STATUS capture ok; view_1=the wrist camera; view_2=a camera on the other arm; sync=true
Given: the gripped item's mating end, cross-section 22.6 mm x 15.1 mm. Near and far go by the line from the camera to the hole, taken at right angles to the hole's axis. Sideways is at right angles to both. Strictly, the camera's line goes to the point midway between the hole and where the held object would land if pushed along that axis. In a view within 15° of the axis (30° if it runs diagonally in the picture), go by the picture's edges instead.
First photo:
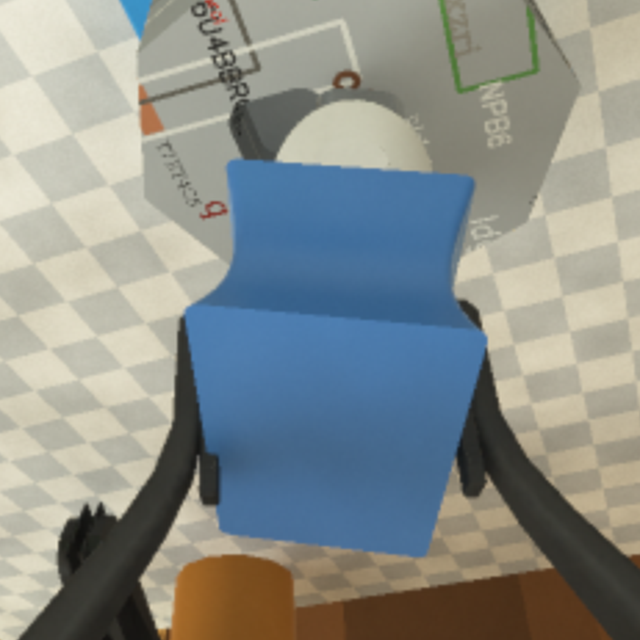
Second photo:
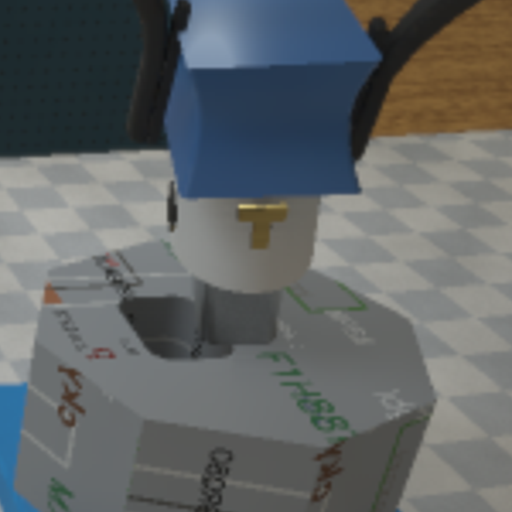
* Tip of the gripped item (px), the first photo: (357, 139)
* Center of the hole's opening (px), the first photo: (291, 151)
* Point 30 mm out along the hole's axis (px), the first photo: (292, 264)
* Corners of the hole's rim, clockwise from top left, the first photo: (220, 109), (318, 81), (355, 190), (267, 212)
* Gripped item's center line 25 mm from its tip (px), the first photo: (347, 234)
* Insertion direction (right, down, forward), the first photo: [0.00, -0.68, 0.74]
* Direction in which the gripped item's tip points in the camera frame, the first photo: [0.13, -0.70, 0.71]
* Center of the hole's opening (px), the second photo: (174, 326)
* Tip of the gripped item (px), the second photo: (232, 317)
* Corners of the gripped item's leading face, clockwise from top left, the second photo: (192, 292), (261, 291), (276, 345), (202, 345)
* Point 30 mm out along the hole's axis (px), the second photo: (202, 194)
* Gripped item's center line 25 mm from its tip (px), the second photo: (242, 209)
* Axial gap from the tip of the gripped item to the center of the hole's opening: 1.5 mm
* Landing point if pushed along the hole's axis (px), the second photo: (231, 323)
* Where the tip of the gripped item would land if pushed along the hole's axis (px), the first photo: (356, 134)

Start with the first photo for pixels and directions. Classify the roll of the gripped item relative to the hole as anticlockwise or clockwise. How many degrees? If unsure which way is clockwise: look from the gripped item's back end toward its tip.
17° clockwise

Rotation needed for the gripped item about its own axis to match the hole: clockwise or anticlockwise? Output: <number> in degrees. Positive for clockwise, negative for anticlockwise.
-17

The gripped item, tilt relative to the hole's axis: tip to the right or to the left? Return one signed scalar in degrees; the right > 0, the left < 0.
7

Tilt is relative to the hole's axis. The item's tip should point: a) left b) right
a

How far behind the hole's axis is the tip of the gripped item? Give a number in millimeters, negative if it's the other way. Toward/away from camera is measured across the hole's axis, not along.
-2.7
